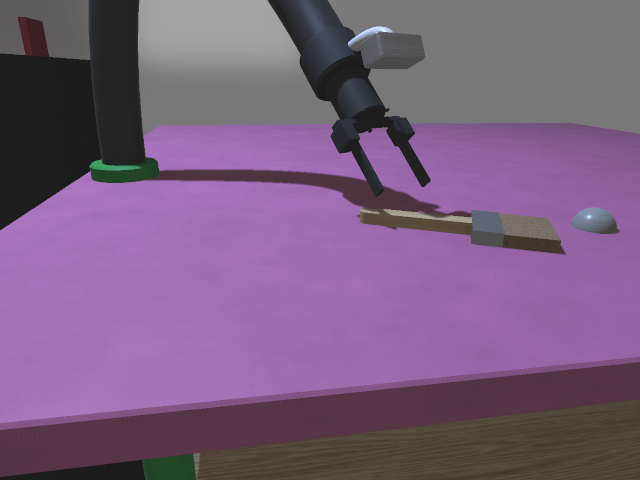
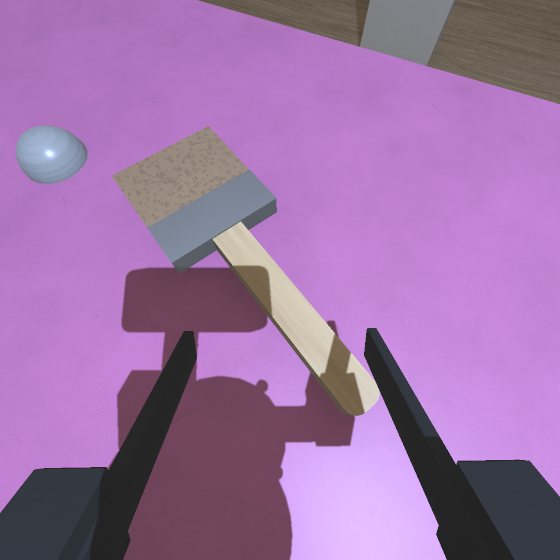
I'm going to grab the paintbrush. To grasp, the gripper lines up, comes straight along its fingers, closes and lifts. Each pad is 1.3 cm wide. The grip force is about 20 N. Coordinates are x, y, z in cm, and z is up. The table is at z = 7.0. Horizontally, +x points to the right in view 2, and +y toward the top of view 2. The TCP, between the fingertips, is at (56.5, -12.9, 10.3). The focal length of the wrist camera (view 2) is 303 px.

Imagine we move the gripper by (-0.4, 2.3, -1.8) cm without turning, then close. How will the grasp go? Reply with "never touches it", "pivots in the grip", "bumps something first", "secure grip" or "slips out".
slips out

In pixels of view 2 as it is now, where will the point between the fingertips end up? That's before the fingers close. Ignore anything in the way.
(272, 300)

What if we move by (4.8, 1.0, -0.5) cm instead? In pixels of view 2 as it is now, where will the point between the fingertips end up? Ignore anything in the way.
(397, 319)

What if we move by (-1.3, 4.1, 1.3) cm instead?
(246, 231)

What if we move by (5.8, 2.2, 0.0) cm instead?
(423, 287)

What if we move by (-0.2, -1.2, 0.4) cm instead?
(273, 374)

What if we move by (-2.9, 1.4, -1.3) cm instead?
(214, 315)

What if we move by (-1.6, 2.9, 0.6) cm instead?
(239, 266)

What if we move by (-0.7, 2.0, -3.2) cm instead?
(266, 316)
